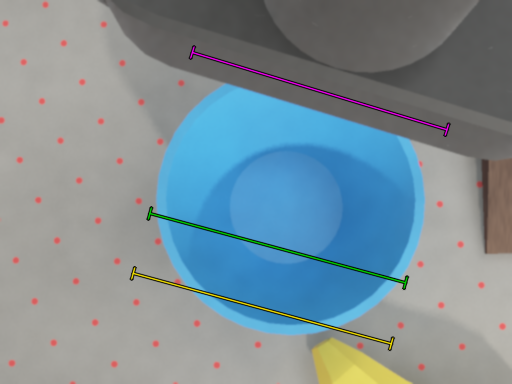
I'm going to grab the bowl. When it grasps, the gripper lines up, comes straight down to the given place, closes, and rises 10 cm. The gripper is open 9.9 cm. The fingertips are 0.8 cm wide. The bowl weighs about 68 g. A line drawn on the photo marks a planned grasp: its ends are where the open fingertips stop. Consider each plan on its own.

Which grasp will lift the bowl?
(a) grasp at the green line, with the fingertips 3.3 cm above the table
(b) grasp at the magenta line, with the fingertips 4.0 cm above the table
(a)
